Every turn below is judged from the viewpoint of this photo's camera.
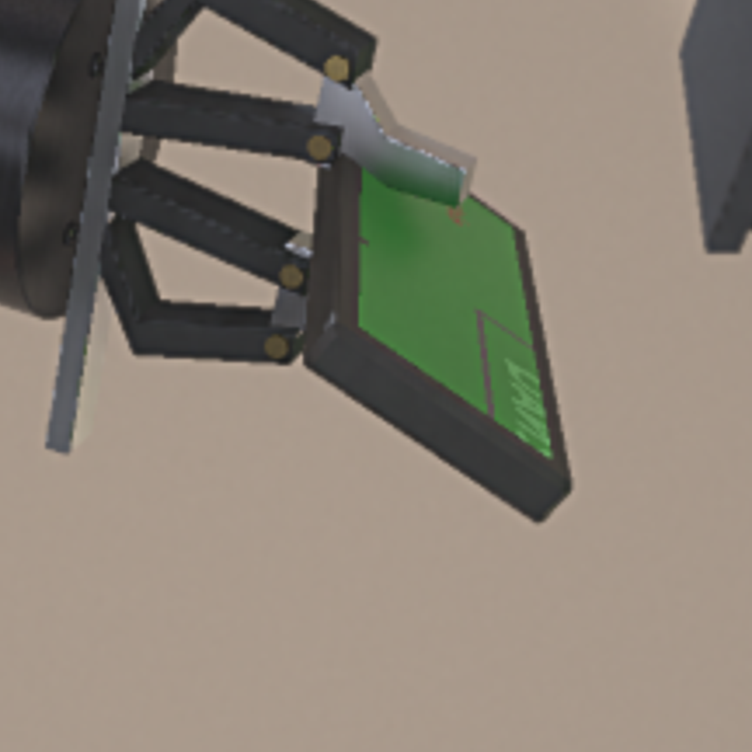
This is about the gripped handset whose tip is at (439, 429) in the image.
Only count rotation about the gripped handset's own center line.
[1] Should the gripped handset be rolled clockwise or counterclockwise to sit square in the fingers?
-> counterclockwise
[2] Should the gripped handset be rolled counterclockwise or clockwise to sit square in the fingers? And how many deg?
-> 24 degrees counterclockwise
